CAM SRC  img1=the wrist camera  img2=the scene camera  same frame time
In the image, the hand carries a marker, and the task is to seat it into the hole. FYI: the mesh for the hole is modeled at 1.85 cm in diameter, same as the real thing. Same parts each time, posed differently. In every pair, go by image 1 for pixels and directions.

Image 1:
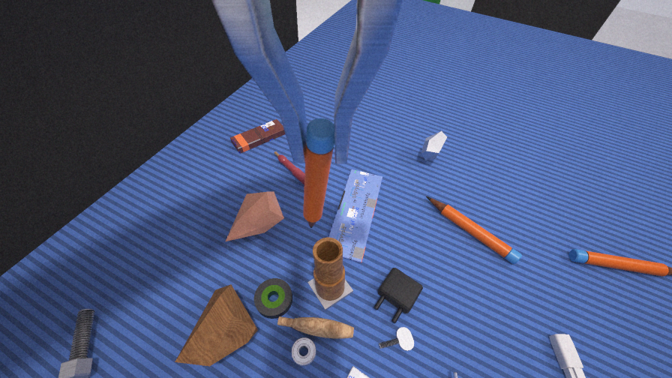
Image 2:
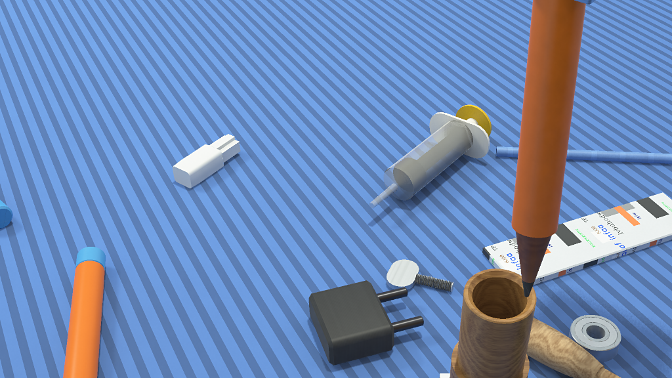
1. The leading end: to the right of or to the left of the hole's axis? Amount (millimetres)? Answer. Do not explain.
11.3 mm left
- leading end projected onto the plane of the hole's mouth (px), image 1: (312, 239)
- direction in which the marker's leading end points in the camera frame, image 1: [-0.11, 0.49, 0.87]

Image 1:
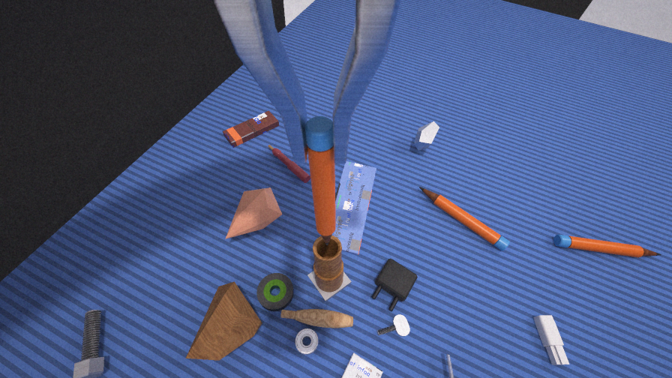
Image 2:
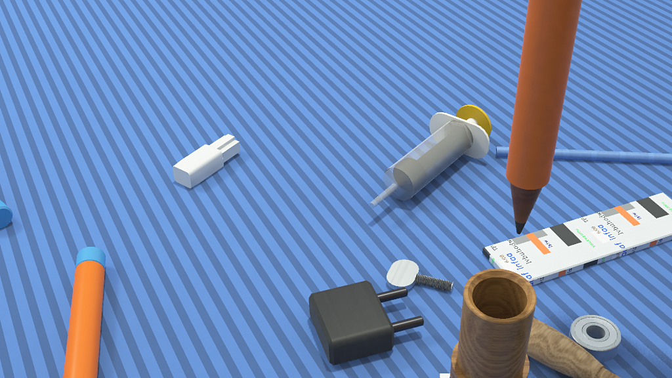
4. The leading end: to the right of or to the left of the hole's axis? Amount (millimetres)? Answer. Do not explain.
0.0 mm
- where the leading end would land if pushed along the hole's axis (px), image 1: (327, 257)
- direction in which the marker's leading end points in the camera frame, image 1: [0.01, 0.61, 0.79]

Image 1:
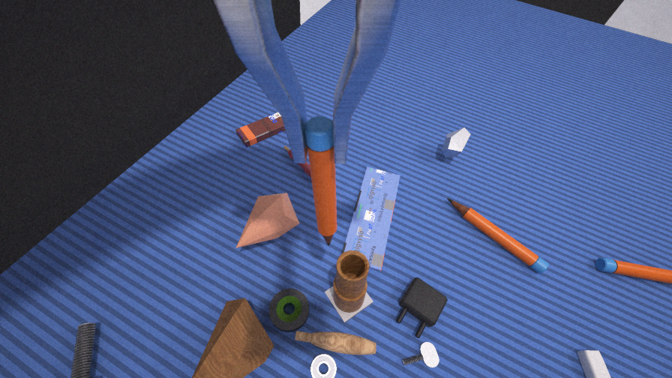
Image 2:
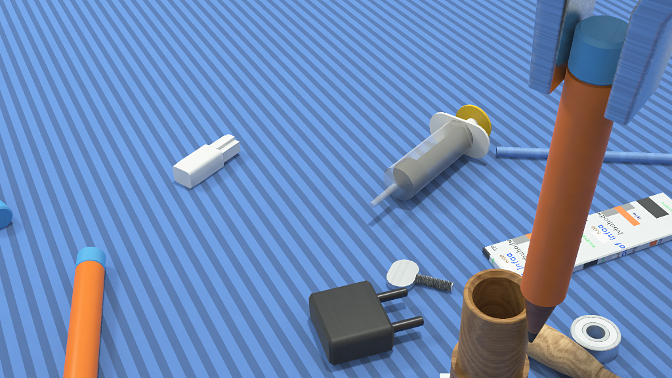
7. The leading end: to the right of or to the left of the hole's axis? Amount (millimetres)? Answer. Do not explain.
18.8 mm left
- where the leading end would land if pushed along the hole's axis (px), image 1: (328, 247)
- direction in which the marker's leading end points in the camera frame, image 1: [0.02, 0.61, 0.79]

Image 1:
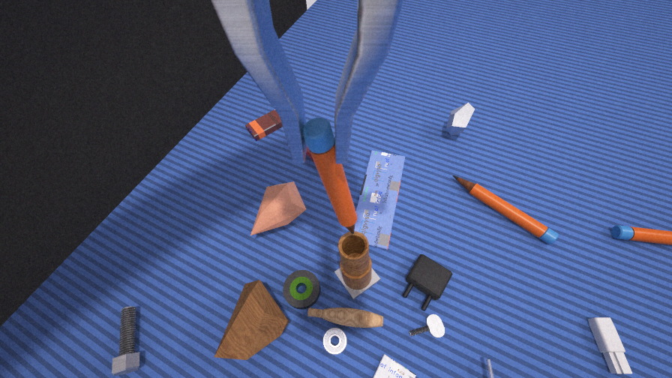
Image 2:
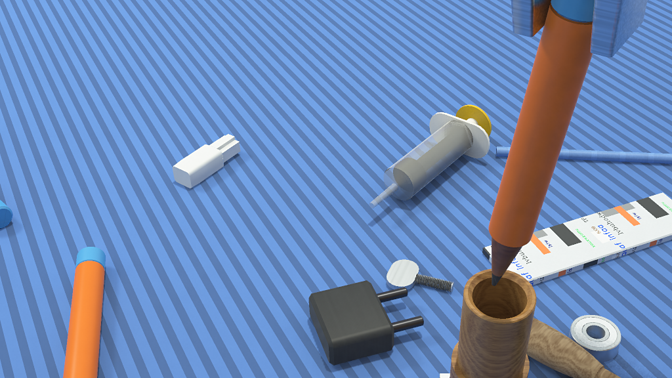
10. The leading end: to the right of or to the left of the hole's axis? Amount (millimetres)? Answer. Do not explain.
0.9 mm right
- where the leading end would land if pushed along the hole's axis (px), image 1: (353, 238)
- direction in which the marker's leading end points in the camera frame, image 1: [0.20, 0.53, 0.83]
